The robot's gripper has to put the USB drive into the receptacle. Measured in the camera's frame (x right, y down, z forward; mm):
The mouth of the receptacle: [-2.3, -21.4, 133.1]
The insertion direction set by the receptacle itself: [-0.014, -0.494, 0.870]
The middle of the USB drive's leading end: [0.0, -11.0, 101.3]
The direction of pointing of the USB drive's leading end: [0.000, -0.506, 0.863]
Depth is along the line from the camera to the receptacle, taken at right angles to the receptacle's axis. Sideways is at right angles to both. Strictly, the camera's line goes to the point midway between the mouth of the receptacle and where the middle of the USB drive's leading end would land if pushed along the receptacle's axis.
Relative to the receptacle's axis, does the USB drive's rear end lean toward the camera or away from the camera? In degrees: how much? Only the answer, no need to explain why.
0.8 degrees away
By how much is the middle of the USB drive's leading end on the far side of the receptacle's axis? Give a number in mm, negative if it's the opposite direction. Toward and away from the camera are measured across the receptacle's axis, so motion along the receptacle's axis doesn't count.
-6.6
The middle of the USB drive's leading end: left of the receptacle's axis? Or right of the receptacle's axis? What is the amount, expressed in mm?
1.9 mm right
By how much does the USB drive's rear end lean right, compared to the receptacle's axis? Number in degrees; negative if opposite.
-0.8
